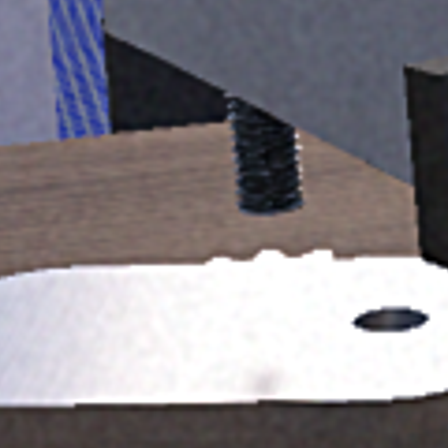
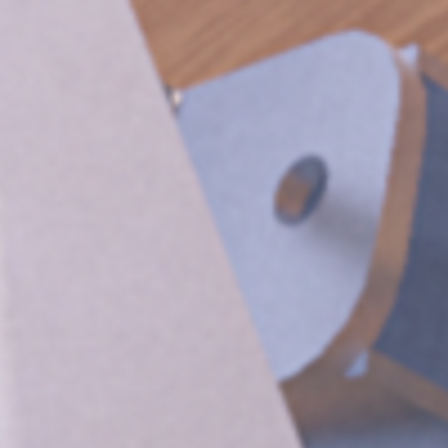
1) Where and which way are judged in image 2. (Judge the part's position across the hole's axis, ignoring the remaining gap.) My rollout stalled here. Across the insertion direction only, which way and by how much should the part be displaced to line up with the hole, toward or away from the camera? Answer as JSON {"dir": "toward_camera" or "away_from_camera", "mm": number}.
{"dir": "toward_camera", "mm": 15.4}
